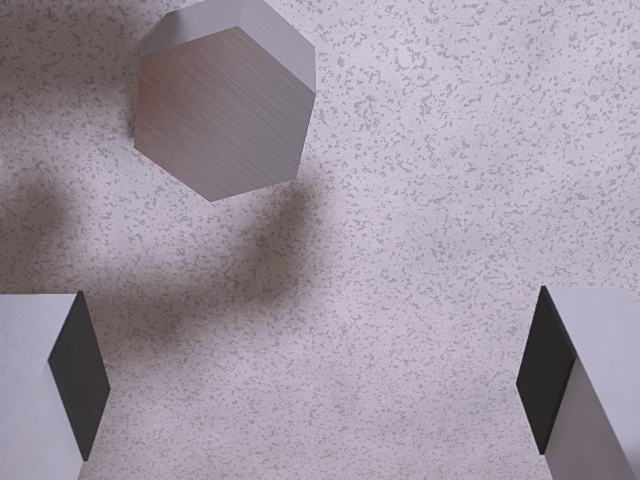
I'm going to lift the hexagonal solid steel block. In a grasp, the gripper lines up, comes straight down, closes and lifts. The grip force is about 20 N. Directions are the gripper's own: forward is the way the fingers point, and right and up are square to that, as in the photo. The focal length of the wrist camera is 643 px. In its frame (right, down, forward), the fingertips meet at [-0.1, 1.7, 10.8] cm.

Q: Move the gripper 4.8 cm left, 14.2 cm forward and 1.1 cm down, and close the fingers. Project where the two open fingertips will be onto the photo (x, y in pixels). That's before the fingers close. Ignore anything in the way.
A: [74, 81] and [277, 80]

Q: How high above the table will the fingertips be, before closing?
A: 1.2 cm

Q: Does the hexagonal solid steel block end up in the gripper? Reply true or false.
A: false

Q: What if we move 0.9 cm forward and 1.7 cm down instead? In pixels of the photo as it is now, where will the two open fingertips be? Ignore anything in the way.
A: [127, 371] and [498, 366]

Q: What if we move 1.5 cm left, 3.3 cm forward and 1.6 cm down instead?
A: [86, 286] and [407, 283]
